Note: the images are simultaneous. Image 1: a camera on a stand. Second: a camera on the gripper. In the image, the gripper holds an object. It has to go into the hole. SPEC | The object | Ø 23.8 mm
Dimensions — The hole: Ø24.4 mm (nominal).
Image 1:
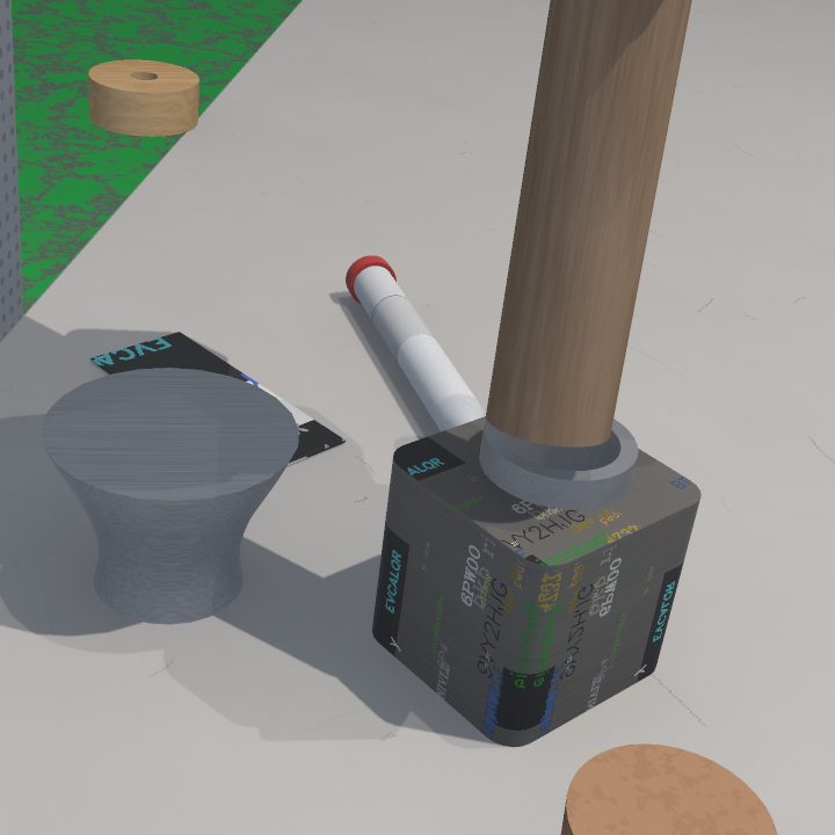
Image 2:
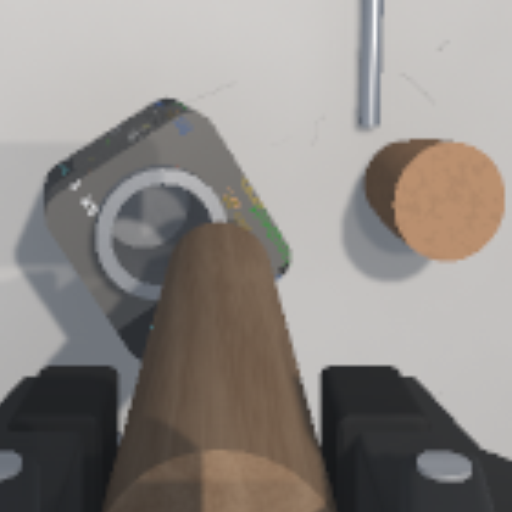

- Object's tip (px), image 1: x=547, y=424
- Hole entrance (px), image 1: x=560, y=437
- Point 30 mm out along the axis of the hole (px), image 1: x=587, y=303
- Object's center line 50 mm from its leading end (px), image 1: x=593, y=160
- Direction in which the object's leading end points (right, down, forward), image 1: [-0.13, 0.94, 0.32]
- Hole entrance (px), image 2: x=162, y=234
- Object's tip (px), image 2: x=219, y=273
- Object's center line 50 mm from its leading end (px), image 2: x=219, y=342
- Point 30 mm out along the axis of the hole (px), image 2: x=182, y=269
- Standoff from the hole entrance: 10.0 mm
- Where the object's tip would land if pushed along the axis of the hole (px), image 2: x=211, y=262
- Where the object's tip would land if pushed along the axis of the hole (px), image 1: x=539, y=469
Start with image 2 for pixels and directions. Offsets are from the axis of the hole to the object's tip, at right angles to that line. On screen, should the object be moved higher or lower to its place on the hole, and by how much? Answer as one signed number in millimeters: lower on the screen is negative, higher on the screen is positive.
+7.2 mm
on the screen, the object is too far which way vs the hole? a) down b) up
a
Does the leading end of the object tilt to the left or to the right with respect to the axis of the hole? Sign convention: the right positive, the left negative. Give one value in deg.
11
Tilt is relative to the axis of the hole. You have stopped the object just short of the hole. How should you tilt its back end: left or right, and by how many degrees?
Right, 11°
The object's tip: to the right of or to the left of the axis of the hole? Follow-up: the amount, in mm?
Right, 11.6 mm
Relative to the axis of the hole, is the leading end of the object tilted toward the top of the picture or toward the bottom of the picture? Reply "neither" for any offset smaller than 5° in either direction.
neither
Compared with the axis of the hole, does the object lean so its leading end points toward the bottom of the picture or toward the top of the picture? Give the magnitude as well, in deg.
Down, 3°
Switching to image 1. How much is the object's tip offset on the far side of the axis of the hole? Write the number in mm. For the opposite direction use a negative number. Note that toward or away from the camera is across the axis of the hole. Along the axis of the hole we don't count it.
-13.3
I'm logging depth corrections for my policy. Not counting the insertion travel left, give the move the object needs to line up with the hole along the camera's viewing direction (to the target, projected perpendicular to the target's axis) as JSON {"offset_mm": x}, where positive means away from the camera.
{"offset_mm": 13.3}
